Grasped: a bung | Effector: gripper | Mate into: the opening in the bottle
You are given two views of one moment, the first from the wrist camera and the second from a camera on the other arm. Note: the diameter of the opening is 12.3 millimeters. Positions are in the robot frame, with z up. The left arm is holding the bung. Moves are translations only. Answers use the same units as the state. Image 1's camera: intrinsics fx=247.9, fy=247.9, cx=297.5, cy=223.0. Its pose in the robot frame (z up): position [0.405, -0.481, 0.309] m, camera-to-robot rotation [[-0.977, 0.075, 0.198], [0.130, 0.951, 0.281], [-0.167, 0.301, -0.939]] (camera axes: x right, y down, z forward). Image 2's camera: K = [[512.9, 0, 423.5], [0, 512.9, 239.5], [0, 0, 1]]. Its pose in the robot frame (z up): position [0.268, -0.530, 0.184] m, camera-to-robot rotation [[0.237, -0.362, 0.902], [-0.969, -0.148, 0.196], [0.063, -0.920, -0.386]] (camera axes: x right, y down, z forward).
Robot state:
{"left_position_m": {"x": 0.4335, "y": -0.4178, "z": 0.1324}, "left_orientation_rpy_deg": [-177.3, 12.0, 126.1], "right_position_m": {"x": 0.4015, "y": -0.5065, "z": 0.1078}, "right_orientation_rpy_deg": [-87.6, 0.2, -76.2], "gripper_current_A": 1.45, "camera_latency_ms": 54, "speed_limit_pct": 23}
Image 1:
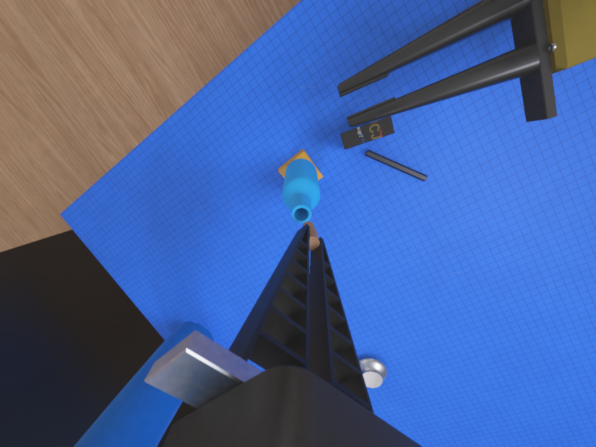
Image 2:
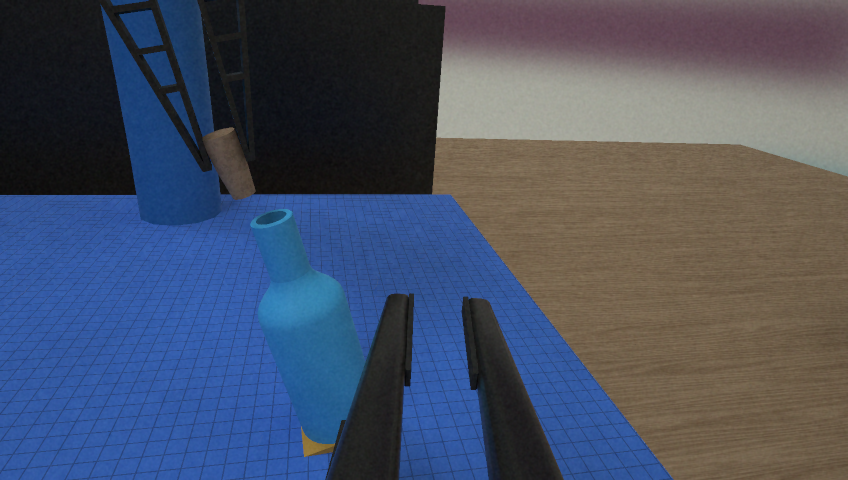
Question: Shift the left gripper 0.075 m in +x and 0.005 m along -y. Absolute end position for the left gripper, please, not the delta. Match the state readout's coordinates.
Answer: {"x": 0.5085, "y": -0.4228, "z": 0.1324}
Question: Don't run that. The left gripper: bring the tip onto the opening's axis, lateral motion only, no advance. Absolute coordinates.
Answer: {"x": 0.4382, "y": -0.4223, "z": 0.1340}
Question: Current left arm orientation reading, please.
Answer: [-177.3, 12.0, 126.1]
